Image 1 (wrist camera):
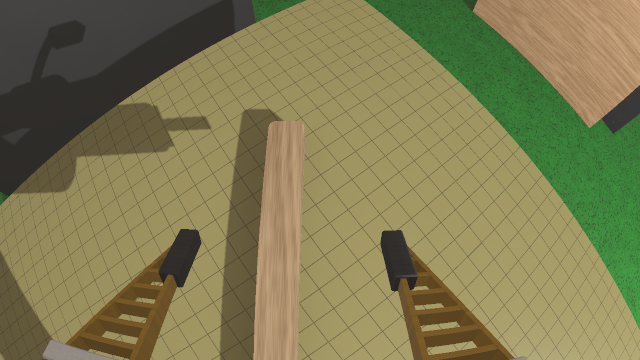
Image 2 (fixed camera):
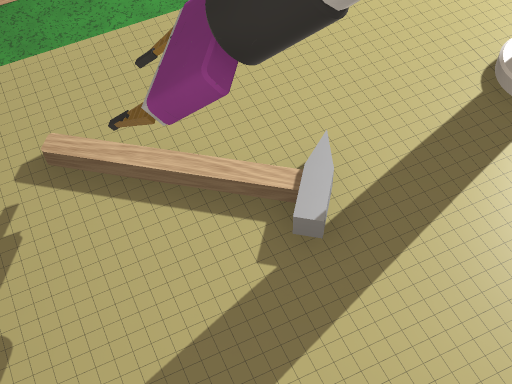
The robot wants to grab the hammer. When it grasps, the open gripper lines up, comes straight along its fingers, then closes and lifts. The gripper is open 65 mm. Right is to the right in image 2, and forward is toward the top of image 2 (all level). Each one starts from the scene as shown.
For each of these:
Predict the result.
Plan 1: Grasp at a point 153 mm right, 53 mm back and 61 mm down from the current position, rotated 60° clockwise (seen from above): It slips out of the fingers as they lift.
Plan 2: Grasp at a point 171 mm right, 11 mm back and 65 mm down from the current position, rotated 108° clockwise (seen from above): It swings in the fingers, since they grip too far from its center of mass.
